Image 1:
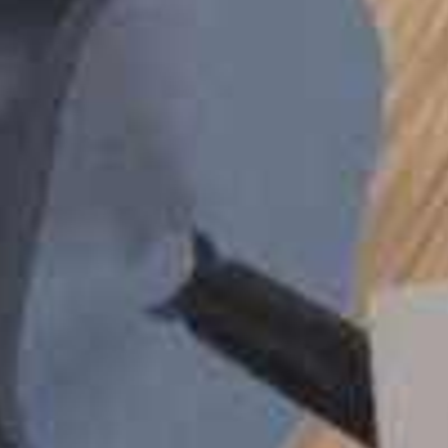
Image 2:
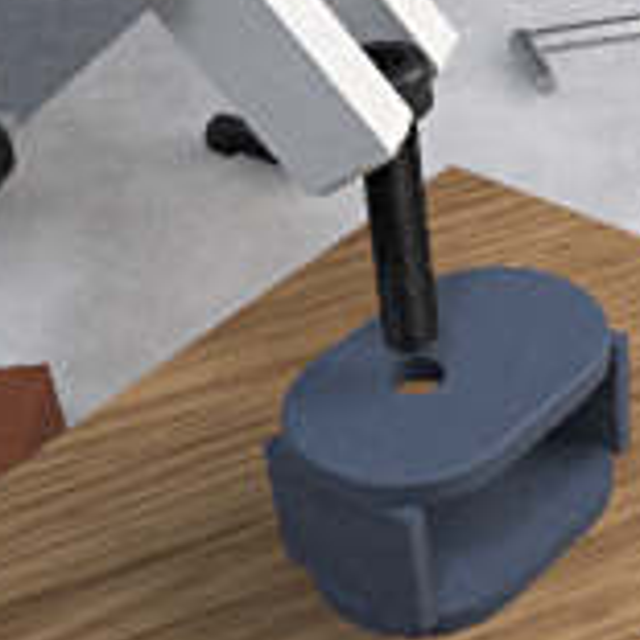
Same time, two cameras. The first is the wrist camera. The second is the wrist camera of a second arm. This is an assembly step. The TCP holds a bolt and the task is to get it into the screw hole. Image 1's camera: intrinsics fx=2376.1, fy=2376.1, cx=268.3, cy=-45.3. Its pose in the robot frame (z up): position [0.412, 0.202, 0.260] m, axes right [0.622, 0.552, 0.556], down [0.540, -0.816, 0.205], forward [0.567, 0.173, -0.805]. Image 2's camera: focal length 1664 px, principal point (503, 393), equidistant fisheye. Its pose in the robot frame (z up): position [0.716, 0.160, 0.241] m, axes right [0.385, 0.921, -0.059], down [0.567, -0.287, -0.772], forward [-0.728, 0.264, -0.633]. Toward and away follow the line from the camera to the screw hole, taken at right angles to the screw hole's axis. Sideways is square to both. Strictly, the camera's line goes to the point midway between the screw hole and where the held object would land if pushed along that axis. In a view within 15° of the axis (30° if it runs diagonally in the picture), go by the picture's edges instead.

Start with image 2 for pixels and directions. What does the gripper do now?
It's lined up and straight, so slide it straight in.
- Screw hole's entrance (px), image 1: (178, 275)
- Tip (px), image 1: (219, 300)
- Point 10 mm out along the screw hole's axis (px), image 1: (241, 313)
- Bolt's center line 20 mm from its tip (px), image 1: (358, 383)
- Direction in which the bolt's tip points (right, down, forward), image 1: [-0.56, -0.21, 0.81]
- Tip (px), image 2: (411, 338)
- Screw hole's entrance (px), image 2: (416, 375)
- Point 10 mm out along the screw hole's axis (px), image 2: (409, 319)
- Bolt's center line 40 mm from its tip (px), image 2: (382, 87)
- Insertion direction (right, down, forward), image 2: [0.06, 0.77, 0.63]
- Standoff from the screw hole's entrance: 7 mm
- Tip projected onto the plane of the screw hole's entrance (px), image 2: (416, 375)
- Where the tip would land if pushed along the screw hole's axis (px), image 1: (178, 276)
